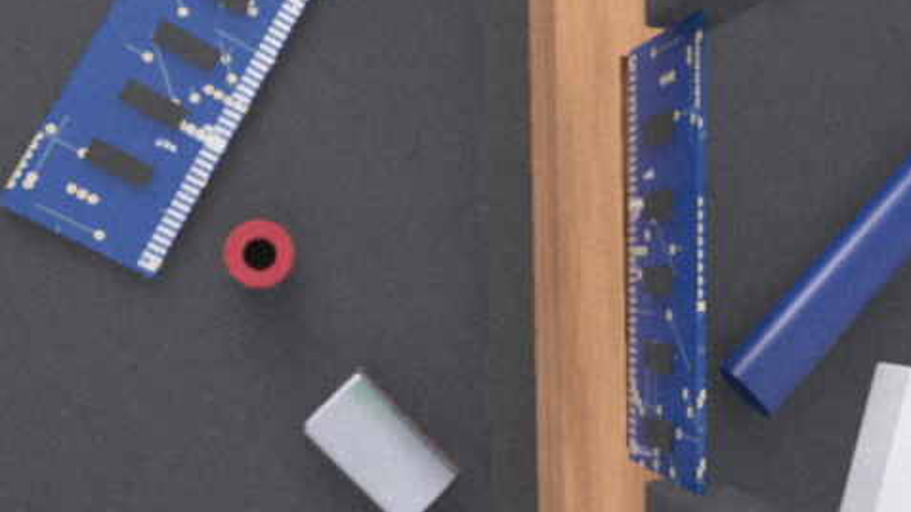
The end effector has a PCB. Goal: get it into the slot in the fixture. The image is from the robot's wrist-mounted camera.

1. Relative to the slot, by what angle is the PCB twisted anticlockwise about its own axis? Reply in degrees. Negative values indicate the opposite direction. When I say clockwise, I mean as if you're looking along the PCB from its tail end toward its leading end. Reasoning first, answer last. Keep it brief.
Across its leading end, its midline runs from (632, 449) to (632, 61)
Matched to the slot, that would run from (635, 449) to (628, 60)
So it's rolled about 1° clockwise
Answer: -1
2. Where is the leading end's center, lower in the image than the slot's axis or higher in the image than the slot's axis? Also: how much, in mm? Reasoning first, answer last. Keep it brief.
Leading end at (632, 255), slot at (628, 253)
Gap along the axis ≈ 7.0 mm
Pushed straight in, it lands at (620, 255)
Its miss has a component of 2.3 px toward the bottom of the picture
Scale that way ≈ 4.8 px/mm
Offset = 2.3 / 4.8 = 0.5 mm
Answer: 0.5 mm lower
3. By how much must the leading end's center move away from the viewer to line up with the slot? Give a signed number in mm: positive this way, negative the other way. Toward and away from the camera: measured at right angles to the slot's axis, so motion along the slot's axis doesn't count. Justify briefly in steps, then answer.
Leading end at (632, 255), slot at (628, 253)
Gap along the axis ≈ 7.0 mm
Pushed straight in, it lands at (620, 255)
Its miss has a component of 8.0 px toward the viewer
Scale that way ≈ 4.51 px/mm
Offset = 8.0 / 4.51 = 1.8 mm
Answer: 1.8
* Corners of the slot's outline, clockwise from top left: (619, 62), (629, 62), (636, 443), (626, 443)
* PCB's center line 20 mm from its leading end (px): (672, 254)
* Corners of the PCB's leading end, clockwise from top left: (628, 60), (636, 61), (635, 449), (628, 449)
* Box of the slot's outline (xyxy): [619, 62, 636, 443]
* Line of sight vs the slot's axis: 21°
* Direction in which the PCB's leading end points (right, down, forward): [-0.28, 0.00, 0.96]
